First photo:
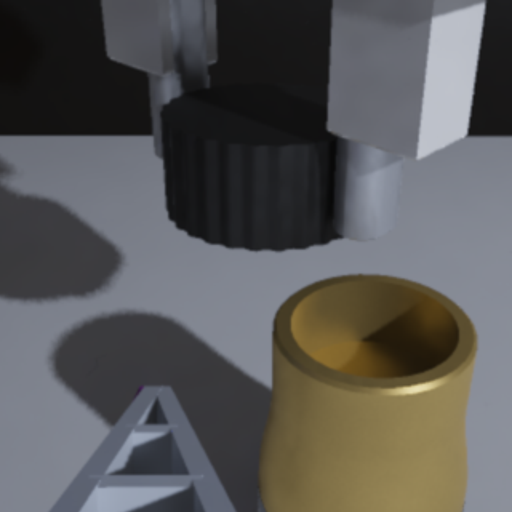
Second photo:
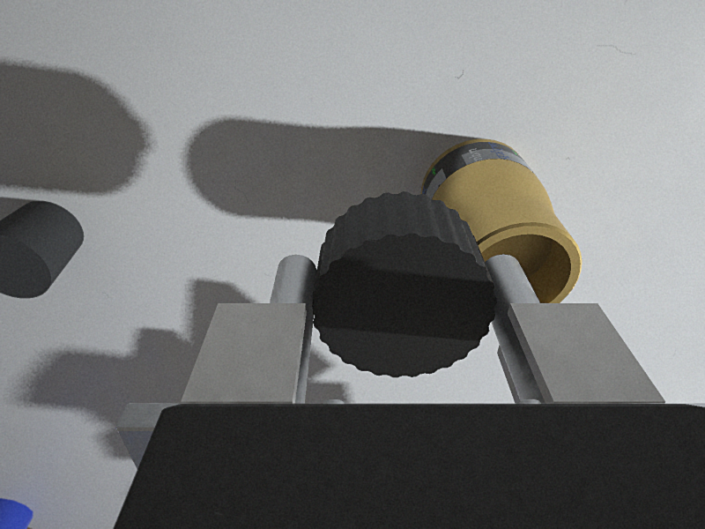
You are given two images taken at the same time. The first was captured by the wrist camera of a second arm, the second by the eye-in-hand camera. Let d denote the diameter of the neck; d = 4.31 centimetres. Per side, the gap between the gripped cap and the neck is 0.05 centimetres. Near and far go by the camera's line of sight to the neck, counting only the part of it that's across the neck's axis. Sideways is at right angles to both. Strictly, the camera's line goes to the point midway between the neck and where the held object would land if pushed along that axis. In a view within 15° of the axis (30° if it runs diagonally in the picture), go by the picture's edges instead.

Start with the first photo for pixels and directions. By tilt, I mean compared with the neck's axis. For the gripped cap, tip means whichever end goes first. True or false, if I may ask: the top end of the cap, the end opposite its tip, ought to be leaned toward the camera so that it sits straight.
True
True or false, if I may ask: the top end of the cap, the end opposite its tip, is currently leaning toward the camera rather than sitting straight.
False
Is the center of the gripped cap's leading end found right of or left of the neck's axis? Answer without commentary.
Left
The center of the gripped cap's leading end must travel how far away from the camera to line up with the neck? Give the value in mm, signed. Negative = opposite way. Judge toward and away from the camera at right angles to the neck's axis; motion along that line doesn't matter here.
-36
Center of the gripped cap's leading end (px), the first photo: (267, 206)
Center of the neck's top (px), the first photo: (374, 325)
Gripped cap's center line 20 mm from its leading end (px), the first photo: (268, 127)
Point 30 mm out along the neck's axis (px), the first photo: (386, 195)
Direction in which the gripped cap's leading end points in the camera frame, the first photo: [-0.03, 0.88, 0.48]
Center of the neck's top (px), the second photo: (517, 278)
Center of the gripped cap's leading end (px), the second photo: (397, 264)
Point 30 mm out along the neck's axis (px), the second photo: (549, 341)
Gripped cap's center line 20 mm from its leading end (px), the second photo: (401, 304)
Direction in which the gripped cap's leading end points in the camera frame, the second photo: [0.03, -0.55, 0.84]
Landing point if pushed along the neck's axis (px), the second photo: (395, 248)
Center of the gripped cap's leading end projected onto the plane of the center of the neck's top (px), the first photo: (267, 237)
